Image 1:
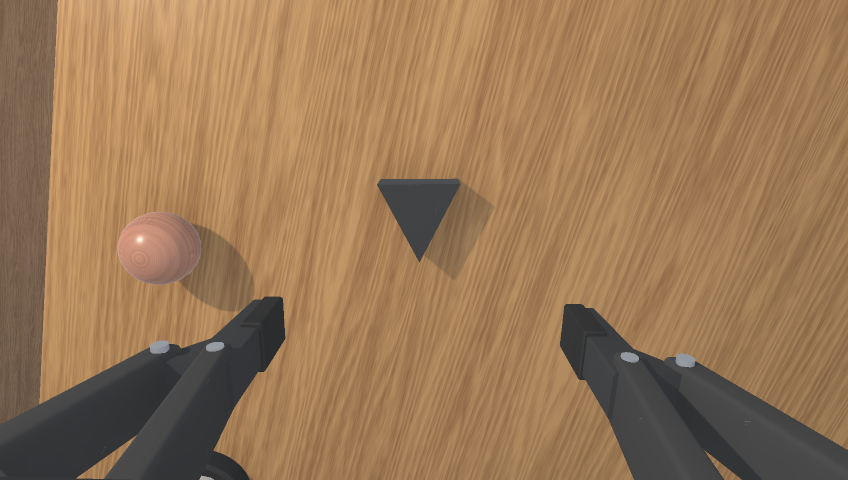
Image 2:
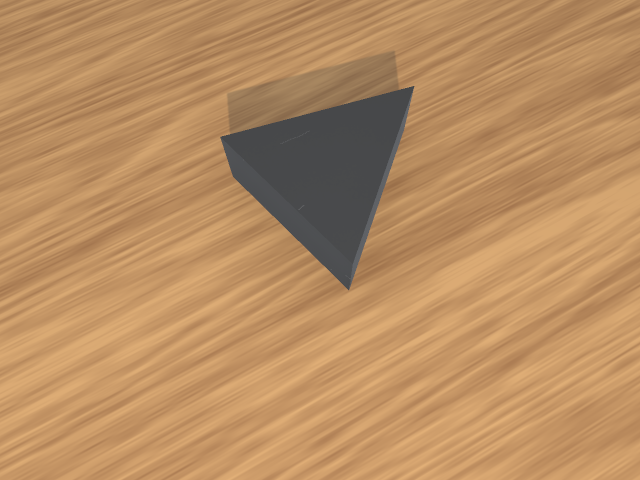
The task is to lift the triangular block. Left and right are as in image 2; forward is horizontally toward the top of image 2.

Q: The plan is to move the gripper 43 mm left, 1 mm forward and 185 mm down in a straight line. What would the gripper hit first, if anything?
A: Nothing
